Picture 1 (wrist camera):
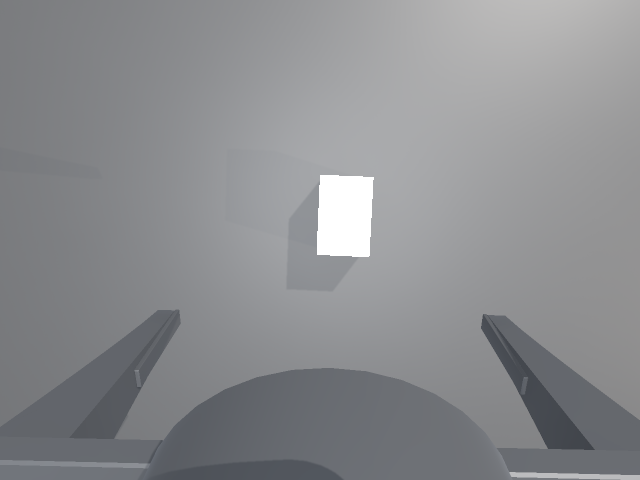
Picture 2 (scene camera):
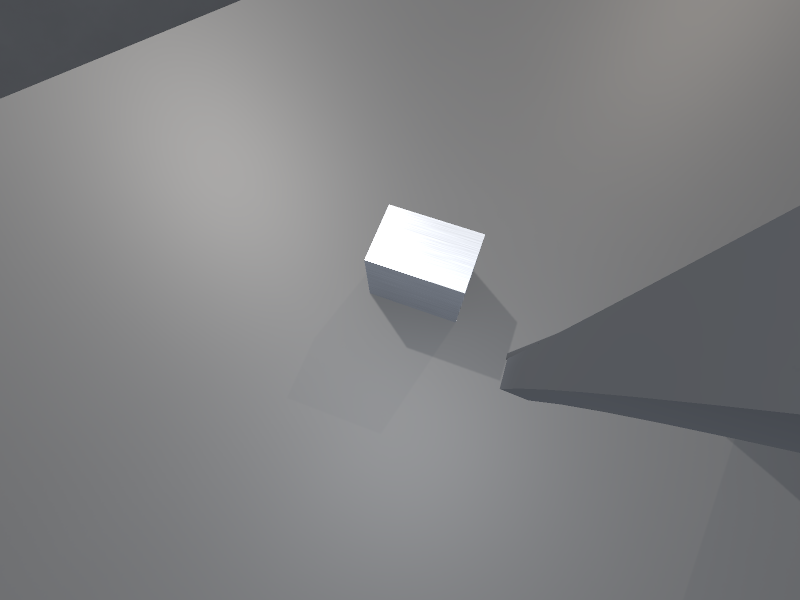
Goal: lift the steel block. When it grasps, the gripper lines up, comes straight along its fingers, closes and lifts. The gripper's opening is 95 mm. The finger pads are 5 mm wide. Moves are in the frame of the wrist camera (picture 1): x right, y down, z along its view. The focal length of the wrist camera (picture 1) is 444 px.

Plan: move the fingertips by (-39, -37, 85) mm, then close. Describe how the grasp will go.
A finger hits the steel block on the way in.
